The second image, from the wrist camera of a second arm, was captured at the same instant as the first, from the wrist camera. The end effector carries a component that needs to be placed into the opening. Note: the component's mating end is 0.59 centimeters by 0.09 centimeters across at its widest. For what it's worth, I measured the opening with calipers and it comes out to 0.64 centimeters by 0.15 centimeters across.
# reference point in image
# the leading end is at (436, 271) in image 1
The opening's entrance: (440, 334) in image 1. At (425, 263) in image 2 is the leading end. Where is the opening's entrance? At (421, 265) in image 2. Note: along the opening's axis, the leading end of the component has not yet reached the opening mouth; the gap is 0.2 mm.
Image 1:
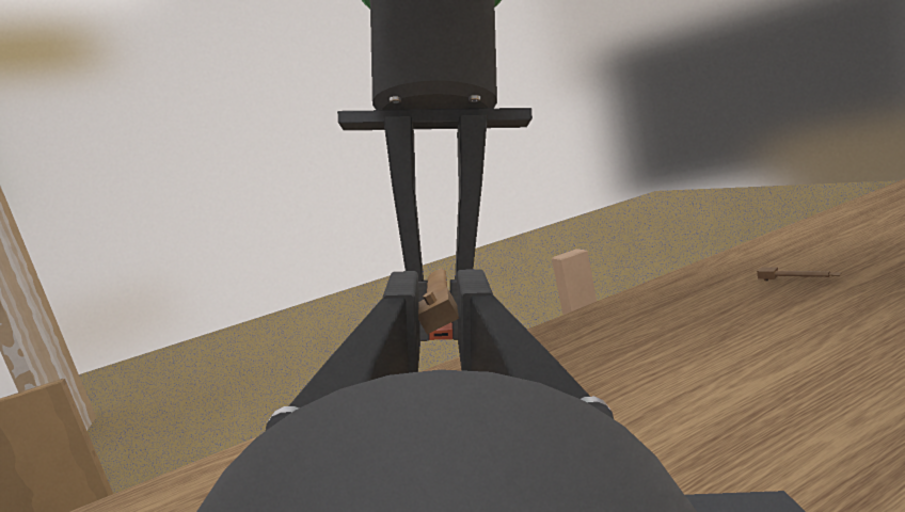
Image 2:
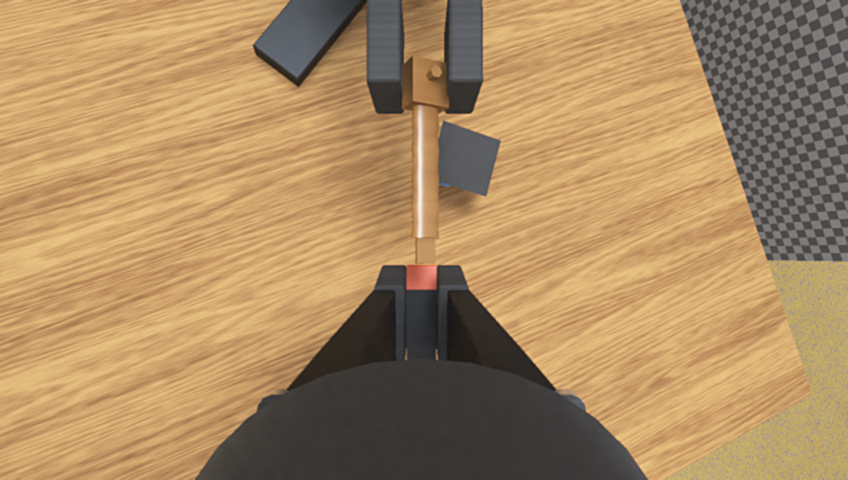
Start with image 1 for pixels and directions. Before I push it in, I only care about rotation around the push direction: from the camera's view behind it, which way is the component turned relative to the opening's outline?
Counterclockwise
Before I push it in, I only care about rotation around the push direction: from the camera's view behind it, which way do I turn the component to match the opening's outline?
Clockwise
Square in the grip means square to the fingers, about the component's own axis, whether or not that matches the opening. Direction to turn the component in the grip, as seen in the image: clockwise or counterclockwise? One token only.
clockwise
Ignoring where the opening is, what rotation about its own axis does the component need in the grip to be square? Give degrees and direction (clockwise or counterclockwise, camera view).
27° clockwise
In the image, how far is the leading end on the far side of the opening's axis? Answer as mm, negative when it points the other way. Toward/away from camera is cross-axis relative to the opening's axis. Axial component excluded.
-29
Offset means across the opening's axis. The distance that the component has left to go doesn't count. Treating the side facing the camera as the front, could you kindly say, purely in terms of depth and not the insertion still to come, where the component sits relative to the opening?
In front of it
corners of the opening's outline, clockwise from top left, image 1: (433, 333), (448, 332), (448, 336), (433, 336)
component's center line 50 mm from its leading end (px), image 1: (437, 309)
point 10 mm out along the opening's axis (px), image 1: (441, 343)
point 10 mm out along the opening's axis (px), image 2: (421, 235)
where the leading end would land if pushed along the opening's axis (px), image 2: (425, 264)
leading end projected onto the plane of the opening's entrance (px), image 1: (436, 271)
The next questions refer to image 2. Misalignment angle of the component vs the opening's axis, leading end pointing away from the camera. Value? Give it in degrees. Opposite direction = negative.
0
